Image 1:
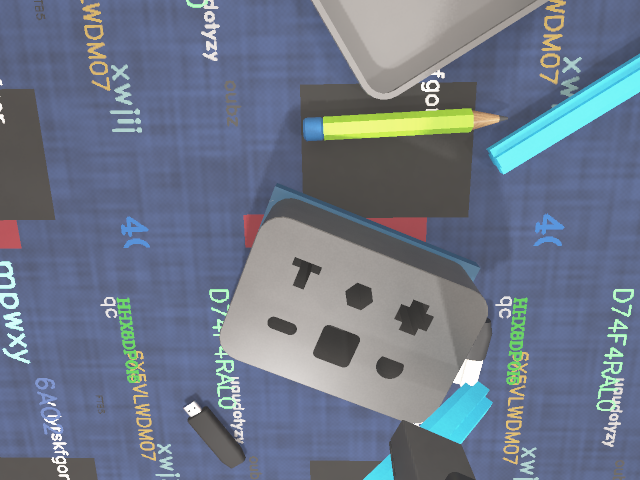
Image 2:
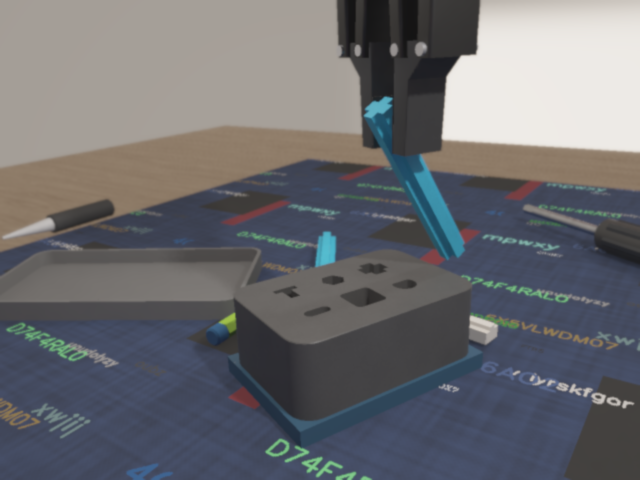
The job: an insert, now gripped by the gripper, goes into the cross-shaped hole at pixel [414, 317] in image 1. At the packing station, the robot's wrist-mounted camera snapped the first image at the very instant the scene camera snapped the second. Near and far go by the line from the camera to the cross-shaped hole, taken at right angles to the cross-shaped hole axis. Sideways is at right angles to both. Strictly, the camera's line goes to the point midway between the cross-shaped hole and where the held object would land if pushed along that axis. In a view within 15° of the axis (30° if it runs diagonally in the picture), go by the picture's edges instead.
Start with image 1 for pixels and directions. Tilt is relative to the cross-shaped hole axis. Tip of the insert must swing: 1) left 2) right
1
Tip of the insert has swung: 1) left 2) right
2
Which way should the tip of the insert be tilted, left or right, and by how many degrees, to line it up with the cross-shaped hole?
Left, 25 degrees
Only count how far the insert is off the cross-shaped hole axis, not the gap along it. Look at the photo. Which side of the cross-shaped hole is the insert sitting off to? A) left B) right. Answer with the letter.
B
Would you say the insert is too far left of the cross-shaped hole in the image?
No
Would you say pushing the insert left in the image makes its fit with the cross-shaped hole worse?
No
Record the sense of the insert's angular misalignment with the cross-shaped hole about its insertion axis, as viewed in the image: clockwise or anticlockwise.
clockwise
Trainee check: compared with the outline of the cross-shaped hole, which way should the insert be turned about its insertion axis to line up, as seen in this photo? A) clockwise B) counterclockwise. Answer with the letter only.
B
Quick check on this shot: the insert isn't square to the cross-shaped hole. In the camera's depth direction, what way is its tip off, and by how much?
Away from the camera, 23°
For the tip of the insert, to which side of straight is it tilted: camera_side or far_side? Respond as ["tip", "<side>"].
["tip", "far_side"]
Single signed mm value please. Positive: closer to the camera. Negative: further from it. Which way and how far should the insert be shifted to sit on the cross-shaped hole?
38.3
